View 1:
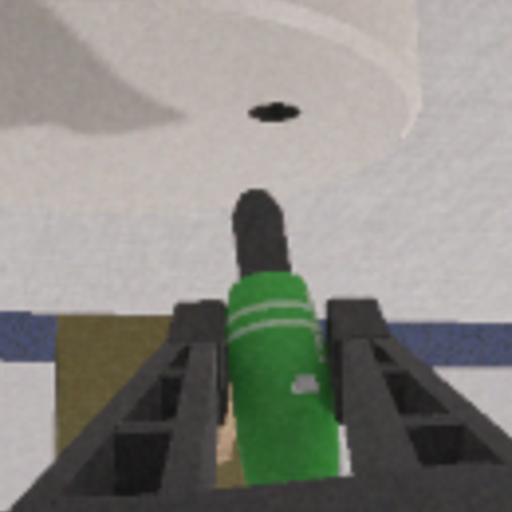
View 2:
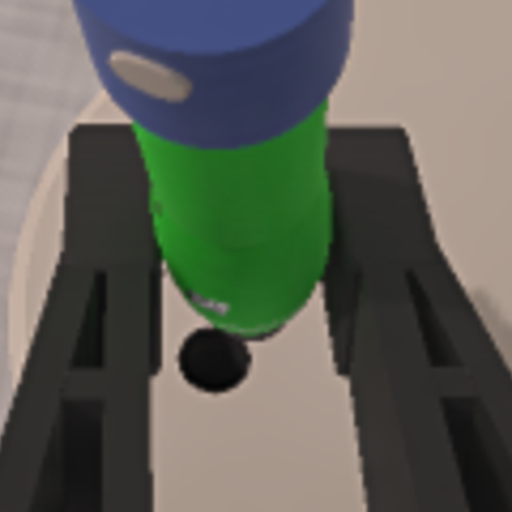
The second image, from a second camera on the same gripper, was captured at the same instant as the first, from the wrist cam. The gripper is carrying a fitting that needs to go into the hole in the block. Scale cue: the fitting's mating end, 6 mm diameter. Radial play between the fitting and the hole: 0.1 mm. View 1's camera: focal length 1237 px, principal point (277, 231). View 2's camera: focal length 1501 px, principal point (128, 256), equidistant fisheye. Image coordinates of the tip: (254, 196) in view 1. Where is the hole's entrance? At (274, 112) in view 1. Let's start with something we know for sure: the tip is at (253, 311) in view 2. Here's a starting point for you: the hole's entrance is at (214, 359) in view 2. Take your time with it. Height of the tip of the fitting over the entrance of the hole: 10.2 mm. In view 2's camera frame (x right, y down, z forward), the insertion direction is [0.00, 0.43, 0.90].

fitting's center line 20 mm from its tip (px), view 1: (277, 357)
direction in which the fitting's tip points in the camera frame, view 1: [-0.13, -0.89, 0.44]
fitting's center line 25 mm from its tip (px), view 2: (243, 224)
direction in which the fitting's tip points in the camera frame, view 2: [0.11, 0.25, 0.96]
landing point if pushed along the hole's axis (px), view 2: (244, 358)
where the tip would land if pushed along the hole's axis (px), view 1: (252, 113)
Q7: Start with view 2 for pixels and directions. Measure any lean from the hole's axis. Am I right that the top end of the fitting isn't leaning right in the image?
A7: Yes
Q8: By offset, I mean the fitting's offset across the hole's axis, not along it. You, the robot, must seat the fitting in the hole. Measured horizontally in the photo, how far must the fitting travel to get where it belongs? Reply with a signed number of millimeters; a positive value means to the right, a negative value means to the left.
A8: -2.5 mm
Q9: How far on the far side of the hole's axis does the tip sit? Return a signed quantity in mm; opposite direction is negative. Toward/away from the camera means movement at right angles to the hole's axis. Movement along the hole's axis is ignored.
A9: +0.5
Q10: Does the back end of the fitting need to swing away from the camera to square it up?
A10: Yes
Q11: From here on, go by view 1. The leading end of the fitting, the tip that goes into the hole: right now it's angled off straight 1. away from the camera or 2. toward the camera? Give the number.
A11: 1
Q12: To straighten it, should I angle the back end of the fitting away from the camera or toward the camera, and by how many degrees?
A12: Away from the camera, 10 degrees
